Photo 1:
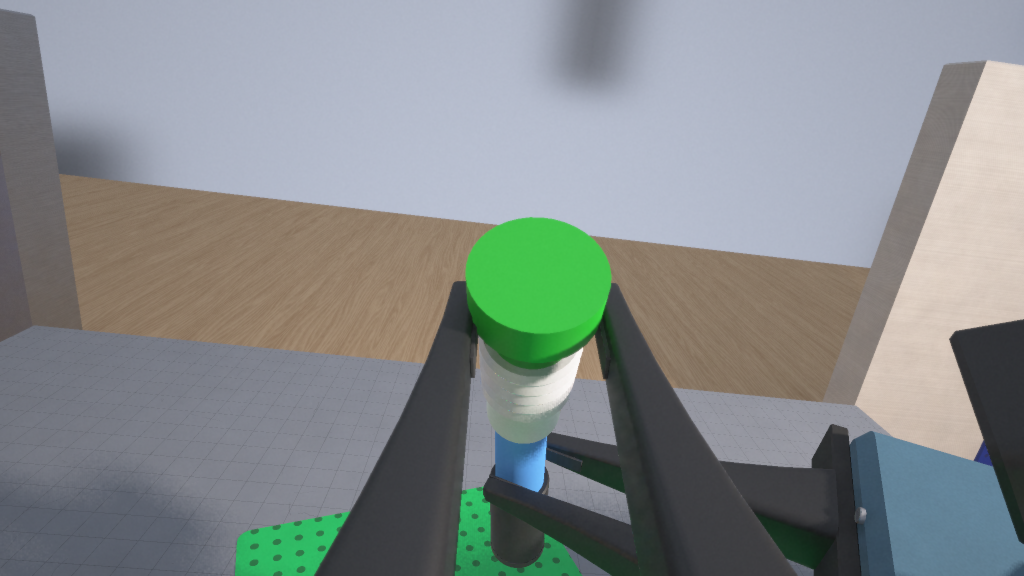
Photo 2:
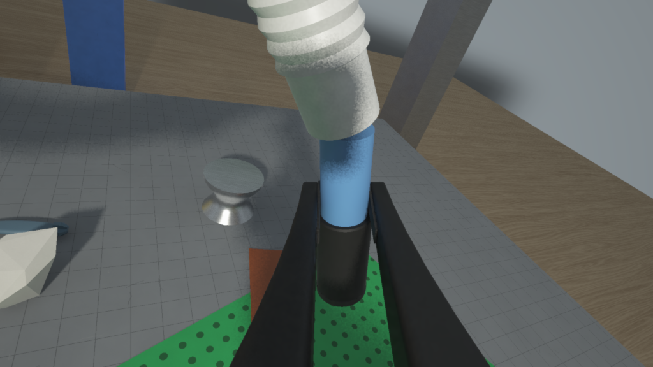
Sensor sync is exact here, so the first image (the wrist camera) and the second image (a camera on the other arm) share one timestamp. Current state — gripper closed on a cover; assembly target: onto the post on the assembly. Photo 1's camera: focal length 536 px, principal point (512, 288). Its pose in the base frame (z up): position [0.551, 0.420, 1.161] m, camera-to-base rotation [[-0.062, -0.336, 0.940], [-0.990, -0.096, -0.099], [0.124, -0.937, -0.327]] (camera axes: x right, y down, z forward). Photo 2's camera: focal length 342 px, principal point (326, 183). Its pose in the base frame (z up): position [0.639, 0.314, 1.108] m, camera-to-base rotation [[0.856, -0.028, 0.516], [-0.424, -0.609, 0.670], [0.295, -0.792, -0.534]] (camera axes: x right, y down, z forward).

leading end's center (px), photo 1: (523, 408)
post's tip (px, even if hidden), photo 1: (521, 412)
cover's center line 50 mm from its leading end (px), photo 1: (532, 325)
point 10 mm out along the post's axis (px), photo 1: (522, 390)
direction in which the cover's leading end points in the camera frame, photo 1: [-0.03, 0.58, 0.81]
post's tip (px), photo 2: (347, 127)
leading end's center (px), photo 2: (342, 117)
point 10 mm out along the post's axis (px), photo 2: (348, 97)
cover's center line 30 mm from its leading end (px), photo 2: (311, 19)
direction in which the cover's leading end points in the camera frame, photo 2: [0.29, 0.70, 0.66]
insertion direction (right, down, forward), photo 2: [0.00, 0.82, 0.57]
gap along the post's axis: 4.2 mm
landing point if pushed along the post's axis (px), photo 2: (342, 129)
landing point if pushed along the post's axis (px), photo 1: (522, 417)
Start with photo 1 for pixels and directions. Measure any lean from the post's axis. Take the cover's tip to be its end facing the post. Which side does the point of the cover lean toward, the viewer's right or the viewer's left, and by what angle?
The viewer's left, 2°
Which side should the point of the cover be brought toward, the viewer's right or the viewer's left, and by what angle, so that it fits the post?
The viewer's right, 2°
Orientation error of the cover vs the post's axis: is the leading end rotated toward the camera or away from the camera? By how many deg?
away, 19°
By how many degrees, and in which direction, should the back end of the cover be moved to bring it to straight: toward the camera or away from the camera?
19°, away from the camera
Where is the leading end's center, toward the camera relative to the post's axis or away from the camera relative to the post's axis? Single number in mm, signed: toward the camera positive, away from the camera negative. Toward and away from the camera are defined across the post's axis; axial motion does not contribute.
1.9
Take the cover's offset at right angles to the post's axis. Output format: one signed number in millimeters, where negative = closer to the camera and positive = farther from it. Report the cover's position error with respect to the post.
-1.9
